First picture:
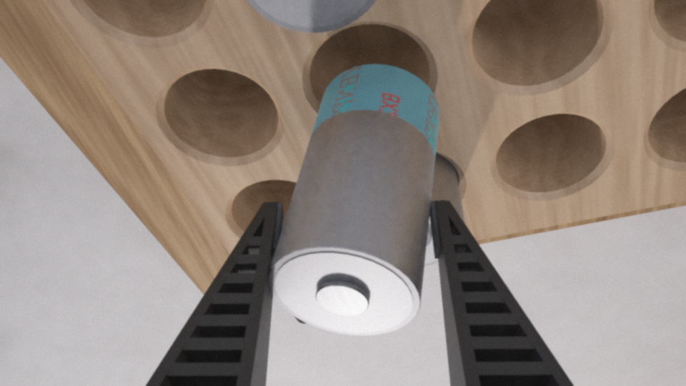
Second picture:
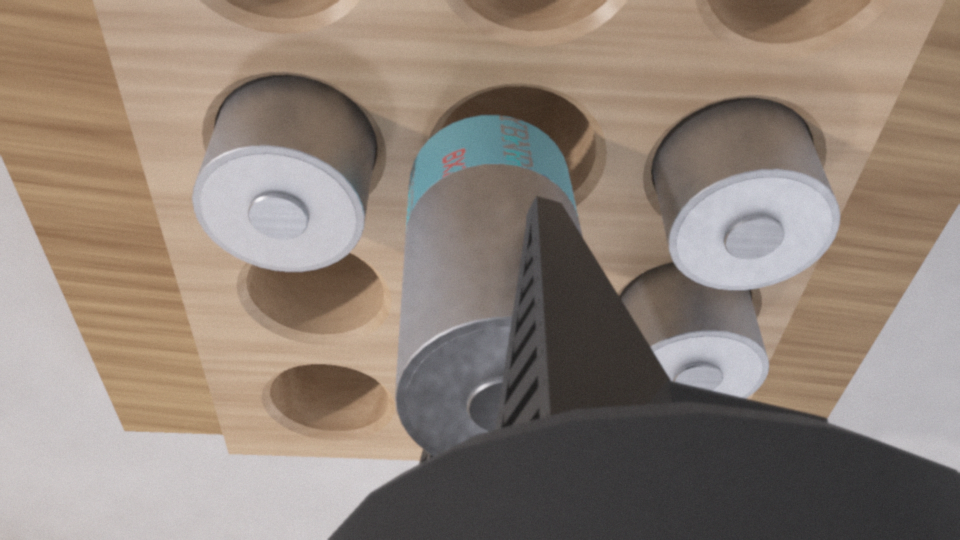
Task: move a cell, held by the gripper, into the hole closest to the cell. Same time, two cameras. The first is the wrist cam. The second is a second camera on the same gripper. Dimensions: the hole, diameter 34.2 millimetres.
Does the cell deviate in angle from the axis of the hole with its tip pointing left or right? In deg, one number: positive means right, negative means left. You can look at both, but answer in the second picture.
-3

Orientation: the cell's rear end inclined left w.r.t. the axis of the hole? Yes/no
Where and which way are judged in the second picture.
no

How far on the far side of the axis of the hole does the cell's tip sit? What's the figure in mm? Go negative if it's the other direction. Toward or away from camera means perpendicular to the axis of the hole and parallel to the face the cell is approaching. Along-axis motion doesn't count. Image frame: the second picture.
0.8

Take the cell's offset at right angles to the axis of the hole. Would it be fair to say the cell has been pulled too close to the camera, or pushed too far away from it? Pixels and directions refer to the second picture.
pushed

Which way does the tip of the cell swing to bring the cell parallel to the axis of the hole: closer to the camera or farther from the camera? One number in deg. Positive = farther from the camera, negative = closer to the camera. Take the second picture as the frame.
-9

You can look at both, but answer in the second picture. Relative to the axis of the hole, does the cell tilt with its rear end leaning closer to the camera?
yes

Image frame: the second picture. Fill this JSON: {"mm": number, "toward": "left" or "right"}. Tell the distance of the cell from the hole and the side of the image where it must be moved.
{"mm": 5.7, "toward": "right"}

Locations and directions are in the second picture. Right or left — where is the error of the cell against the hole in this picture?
Left
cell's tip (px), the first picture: (380, 112)
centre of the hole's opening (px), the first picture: (369, 81)
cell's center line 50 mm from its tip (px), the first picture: (351, 254)
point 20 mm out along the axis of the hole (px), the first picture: (371, 127)
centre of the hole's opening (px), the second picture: (516, 159)
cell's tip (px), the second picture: (489, 186)
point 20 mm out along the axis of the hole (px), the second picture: (518, 224)
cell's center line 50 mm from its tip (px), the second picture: (501, 352)
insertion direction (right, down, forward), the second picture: [0.01, -0.72, 0.69]
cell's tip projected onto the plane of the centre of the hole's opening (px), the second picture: (489, 163)
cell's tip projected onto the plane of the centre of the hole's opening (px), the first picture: (379, 95)
